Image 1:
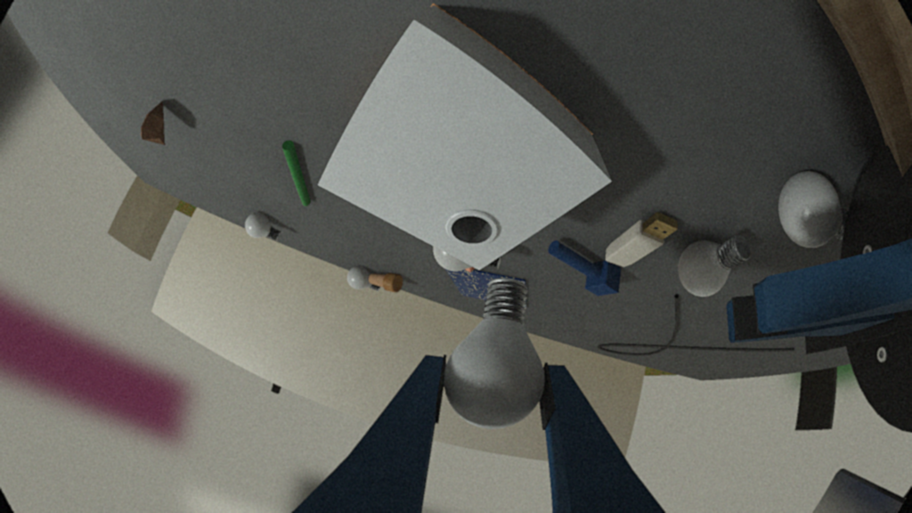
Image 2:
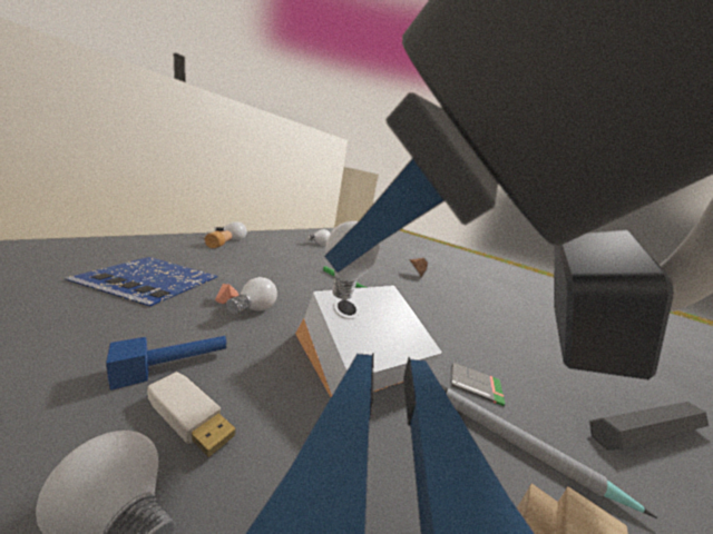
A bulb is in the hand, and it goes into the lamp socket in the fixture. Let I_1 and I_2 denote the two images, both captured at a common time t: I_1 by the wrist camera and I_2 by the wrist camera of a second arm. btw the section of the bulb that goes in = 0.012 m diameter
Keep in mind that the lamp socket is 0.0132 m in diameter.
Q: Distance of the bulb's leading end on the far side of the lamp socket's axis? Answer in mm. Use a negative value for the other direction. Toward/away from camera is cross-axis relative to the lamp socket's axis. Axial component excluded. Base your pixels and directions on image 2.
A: -11

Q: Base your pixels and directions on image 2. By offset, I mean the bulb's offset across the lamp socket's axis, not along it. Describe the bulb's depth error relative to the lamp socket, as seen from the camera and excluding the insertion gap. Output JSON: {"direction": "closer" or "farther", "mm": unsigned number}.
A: {"direction": "closer", "mm": 11}

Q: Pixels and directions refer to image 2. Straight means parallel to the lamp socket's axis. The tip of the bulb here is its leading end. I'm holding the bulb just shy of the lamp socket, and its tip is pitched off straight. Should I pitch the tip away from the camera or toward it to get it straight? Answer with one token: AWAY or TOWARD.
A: AWAY

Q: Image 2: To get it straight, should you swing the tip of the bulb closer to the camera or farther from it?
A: farther

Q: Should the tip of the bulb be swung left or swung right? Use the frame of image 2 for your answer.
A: It should be swung left.

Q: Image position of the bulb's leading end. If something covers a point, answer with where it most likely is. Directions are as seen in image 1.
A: (508, 286)

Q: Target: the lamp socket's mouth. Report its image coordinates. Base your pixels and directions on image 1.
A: (471, 230)

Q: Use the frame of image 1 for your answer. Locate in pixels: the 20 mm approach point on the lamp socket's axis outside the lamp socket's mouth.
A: (467, 283)

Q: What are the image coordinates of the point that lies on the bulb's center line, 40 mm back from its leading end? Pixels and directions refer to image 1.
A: (486, 424)

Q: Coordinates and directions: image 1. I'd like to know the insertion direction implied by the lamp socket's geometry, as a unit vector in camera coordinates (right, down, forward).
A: [0.10, -0.79, 0.61]

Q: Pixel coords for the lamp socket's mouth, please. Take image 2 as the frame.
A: (346, 307)

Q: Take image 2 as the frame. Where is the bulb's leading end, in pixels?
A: (342, 294)

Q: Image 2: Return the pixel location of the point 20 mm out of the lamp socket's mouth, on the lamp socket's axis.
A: (357, 284)

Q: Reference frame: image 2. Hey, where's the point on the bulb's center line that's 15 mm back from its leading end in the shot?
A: (347, 270)

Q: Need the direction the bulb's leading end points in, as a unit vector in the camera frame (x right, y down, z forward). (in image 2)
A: [-0.22, 0.87, 0.44]

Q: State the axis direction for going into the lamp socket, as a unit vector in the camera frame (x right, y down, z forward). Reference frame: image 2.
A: [-0.33, 0.76, 0.56]

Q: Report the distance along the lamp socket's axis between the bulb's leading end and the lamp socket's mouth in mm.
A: 18 mm

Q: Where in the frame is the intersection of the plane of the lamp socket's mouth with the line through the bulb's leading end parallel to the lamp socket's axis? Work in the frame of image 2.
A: (332, 315)

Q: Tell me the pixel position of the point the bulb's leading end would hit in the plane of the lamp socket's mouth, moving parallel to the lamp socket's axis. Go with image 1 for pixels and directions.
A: (507, 239)

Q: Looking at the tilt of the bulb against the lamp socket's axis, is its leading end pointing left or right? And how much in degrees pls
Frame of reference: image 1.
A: right, 6°

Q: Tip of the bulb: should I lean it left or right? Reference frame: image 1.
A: Left.
